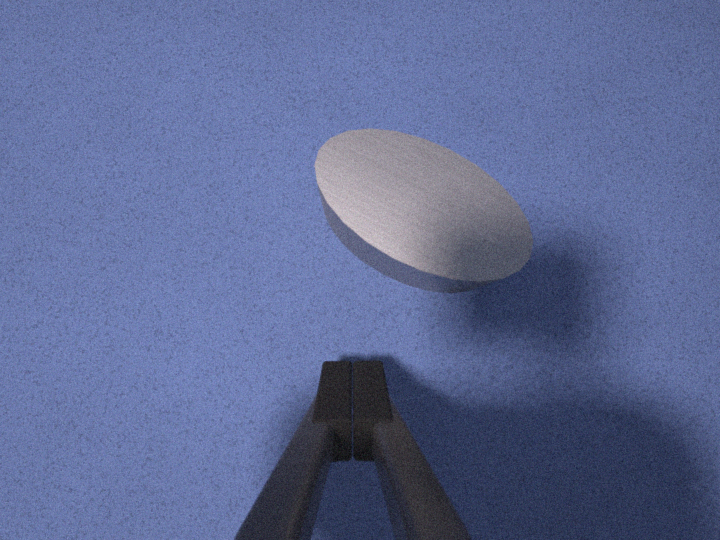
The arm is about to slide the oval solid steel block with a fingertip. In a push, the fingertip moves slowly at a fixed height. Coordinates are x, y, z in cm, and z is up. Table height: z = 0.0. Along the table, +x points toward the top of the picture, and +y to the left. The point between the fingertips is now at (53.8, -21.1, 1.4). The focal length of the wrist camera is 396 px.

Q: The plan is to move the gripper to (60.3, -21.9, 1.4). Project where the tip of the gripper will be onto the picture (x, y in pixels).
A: (372, 202)

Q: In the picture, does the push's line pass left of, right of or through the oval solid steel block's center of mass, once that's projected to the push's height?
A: Left of it

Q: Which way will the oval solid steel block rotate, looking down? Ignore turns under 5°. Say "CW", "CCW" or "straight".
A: CW

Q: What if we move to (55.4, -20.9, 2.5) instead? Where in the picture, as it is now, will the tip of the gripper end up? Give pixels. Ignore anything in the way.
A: (346, 330)
